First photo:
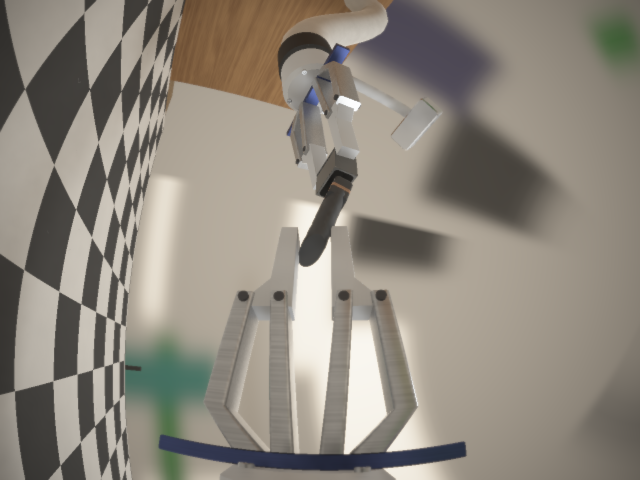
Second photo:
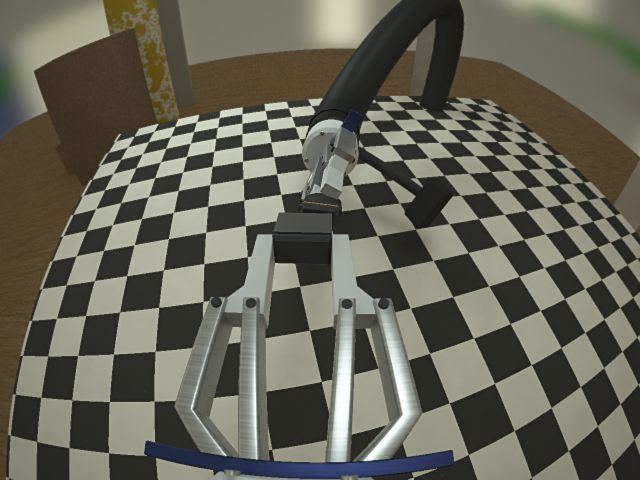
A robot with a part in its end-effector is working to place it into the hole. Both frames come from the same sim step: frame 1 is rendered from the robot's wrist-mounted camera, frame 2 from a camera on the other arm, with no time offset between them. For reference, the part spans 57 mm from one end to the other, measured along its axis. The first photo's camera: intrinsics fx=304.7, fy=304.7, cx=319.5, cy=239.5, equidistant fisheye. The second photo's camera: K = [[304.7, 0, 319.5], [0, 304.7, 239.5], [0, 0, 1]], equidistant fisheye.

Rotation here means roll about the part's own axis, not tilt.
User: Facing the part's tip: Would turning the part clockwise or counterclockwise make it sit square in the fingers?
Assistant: Clockwise
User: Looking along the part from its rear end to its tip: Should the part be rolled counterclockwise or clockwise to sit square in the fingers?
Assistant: Counterclockwise
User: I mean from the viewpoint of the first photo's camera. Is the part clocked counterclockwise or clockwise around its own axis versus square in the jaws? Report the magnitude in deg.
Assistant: Clockwise, 24°
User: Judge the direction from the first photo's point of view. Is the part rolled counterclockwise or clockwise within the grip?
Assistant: Clockwise
